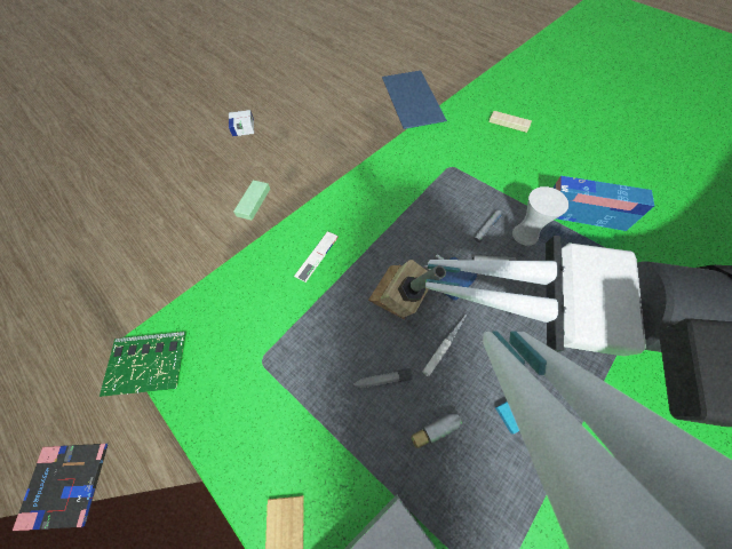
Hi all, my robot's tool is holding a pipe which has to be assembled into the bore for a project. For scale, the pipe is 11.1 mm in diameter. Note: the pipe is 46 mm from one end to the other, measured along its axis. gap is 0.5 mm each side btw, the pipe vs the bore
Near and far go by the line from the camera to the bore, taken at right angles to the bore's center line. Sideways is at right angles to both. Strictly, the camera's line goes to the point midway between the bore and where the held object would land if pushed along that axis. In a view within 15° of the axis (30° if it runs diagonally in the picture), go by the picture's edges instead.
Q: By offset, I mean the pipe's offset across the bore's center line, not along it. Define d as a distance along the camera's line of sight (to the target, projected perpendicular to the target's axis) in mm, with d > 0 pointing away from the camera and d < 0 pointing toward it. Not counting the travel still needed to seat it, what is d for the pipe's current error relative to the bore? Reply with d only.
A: -2.7

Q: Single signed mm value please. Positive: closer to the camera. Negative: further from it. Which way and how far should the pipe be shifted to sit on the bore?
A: -2.7

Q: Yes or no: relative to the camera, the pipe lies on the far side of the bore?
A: No
